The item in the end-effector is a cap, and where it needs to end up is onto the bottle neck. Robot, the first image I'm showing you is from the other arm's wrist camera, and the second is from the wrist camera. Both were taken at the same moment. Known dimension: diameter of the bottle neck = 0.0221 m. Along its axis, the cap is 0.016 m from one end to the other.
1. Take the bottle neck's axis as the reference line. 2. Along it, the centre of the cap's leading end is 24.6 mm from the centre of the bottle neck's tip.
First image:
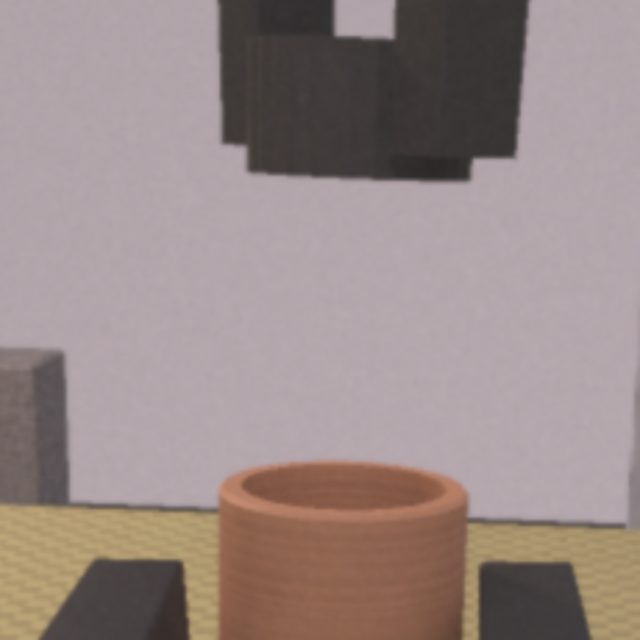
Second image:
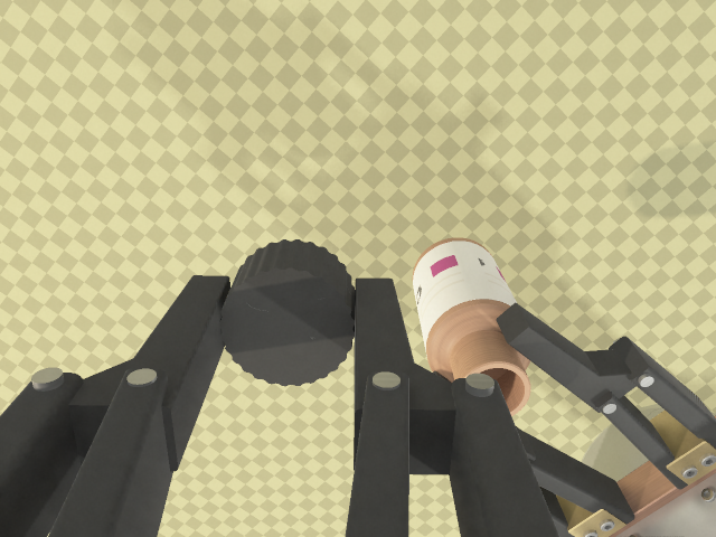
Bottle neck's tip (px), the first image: (344, 485)
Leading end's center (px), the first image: (359, 176)
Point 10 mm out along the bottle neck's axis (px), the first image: (346, 373)
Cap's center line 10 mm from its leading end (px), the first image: (361, 96)
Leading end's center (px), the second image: (294, 295)
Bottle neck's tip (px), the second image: (495, 392)
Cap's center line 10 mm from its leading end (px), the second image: (290, 315)
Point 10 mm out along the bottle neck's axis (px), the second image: (502, 413)
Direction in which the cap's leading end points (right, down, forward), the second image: [0.00, -0.41, 0.91]
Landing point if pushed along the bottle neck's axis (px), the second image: (302, 256)
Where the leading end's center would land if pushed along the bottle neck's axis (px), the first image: (355, 364)
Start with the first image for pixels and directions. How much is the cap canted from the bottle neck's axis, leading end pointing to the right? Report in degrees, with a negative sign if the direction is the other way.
0
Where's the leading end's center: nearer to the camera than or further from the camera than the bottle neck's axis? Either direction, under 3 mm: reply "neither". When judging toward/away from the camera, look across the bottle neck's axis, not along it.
Further
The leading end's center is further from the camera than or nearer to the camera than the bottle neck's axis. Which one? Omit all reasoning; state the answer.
Further
